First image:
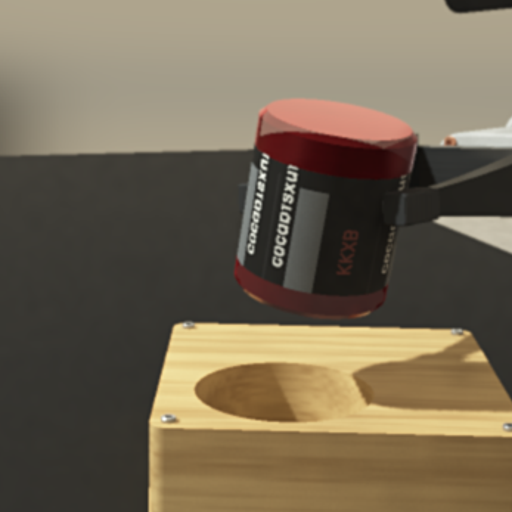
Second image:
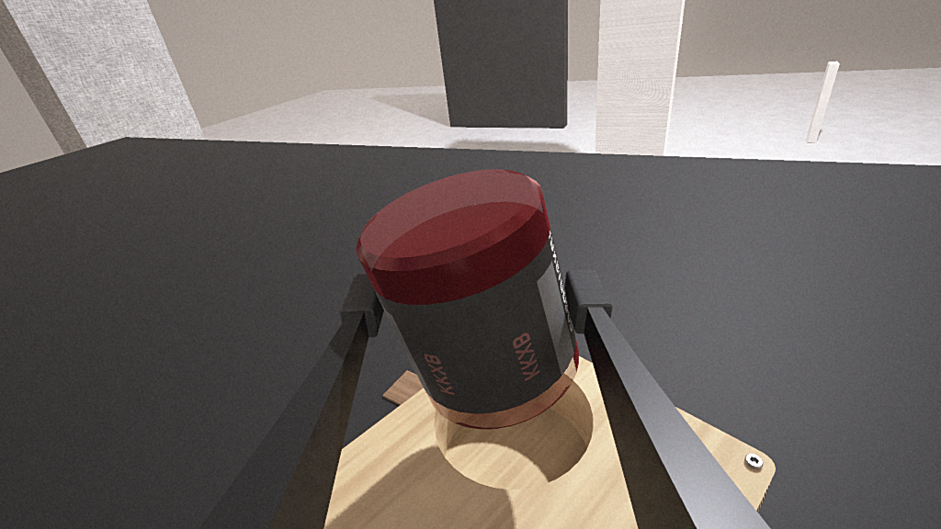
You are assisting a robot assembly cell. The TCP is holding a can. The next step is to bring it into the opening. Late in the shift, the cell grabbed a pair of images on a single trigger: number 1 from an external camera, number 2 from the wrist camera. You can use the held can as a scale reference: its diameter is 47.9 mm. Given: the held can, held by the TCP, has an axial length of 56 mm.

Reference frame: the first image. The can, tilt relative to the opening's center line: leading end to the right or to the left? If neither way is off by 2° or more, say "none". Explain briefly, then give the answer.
Leading end at (308,289)
50 mm back along its center line: (336,137)
If it were straight, that would be at (314,131)
The difference has a component of 21.8 px to the right
At about 3.3 px/mm, that's 21.8 / 3.3 = 6.6 mm
Its back end leans asin(6.6 / 50) = 8° that way, so its leading end points to the left
Answer: left

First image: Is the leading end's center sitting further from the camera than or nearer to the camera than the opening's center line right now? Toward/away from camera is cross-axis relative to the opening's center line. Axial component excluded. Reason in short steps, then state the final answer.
The first image: leading end at (308,289), opening at (284,390)
The second image: leading end at (501,366), opening at (511,414)
Let g be the gap along the axis, d the offset away from the first image's camera, and s the offset to the right in the first image
s ≈ 6.8 mm
In the first image it looks 31.7 mm out along the axis: 0.94 g + 0.33 d = 31.7
In the second image it looks 14.0 mm out along the axis: 0.64 g - 0.57 d - 0.52 s = 14.0
Solving: g = 31.9 mm, d = 5.1 mm
Answer: further

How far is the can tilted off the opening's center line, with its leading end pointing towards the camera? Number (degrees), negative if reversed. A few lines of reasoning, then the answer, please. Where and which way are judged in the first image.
If it were straight, the can would be seen about 76° from end-on
It's seen about 69° from end-on
Its back end leans 76 - 69 = 7° nearer to the camera, so its leading end points further from the camera
Answer: -7
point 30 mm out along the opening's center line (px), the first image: (286,298)
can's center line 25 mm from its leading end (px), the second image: (479,304)
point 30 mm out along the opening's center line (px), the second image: (506,352)
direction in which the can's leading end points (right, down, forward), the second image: [0.29, 0.82, 0.50]
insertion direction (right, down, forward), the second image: [0.11, 0.85, 0.52]
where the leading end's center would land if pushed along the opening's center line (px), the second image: (508,433)
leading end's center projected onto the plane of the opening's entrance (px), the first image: (305,386)

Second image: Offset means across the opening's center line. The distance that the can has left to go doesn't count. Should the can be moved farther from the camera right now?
Yes
